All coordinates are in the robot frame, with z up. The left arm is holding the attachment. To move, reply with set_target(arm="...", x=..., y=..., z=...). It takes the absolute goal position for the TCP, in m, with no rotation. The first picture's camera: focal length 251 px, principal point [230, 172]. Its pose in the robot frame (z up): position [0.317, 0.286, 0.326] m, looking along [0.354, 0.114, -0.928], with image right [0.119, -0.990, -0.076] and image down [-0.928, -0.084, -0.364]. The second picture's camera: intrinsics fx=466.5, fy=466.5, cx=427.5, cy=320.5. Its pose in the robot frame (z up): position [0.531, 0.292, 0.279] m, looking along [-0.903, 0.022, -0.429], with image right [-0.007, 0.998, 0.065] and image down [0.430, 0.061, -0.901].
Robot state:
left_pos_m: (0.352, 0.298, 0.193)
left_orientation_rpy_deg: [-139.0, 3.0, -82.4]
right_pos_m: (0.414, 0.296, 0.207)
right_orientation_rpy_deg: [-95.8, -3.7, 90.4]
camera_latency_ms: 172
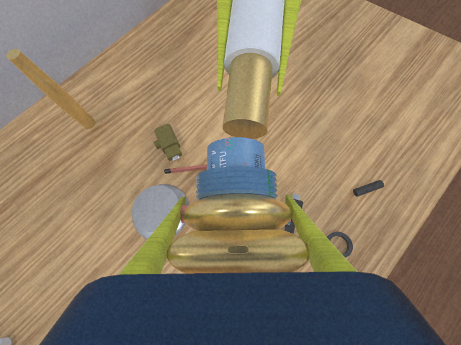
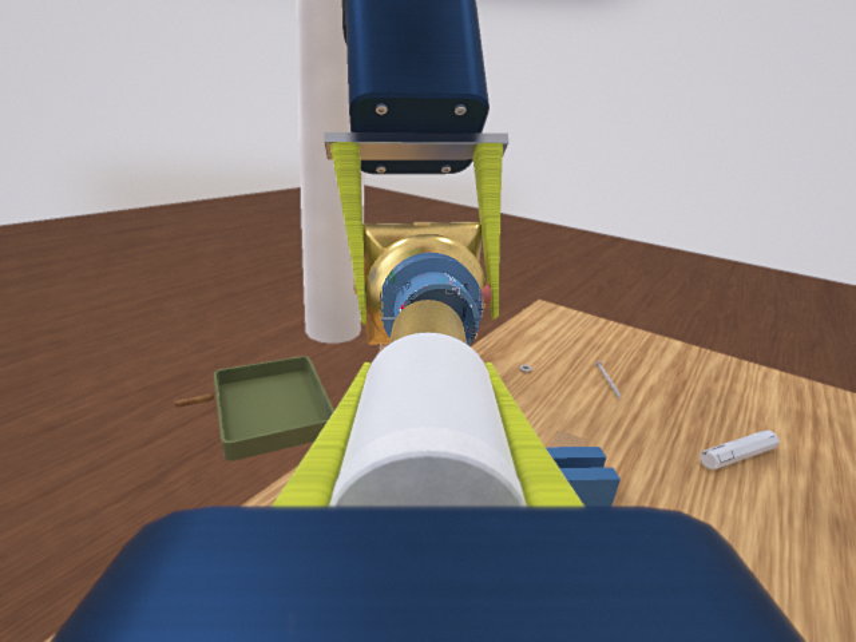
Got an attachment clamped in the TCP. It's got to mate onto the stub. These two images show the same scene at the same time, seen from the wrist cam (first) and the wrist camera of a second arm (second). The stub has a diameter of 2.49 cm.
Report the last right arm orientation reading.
[-95.8, -3.7, 90.4]
